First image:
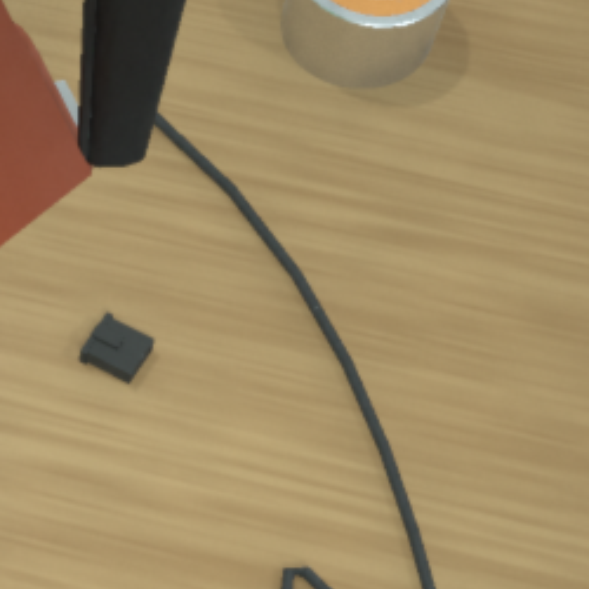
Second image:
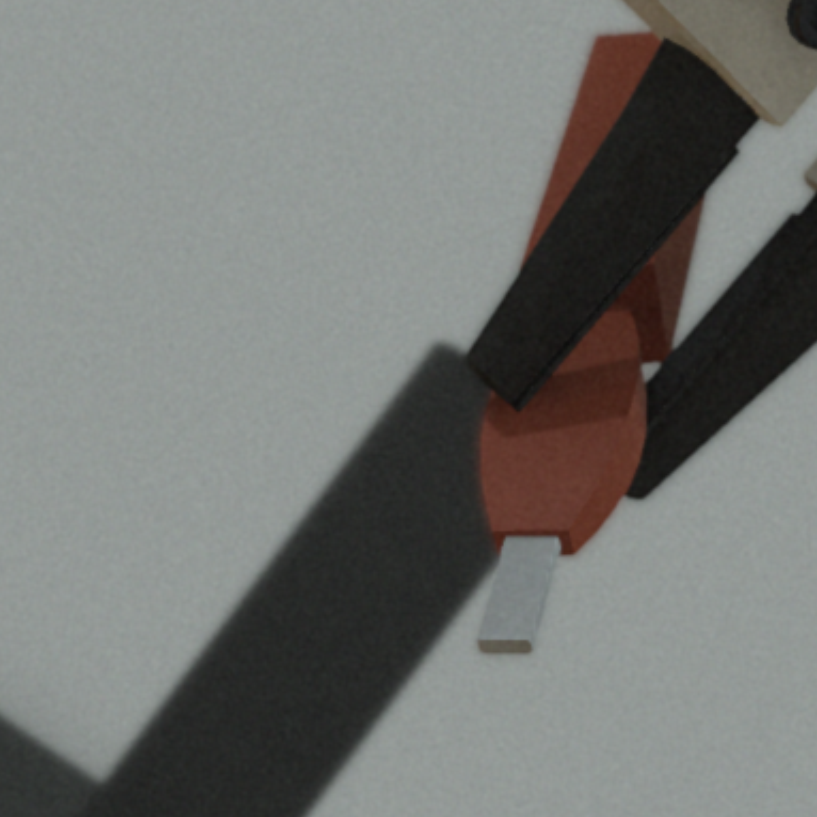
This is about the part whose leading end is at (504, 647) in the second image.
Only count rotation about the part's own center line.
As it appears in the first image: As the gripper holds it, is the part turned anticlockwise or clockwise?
anticlockwise
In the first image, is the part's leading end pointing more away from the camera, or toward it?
away
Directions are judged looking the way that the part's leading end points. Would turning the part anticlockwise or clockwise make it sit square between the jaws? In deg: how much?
clockwise, 31°
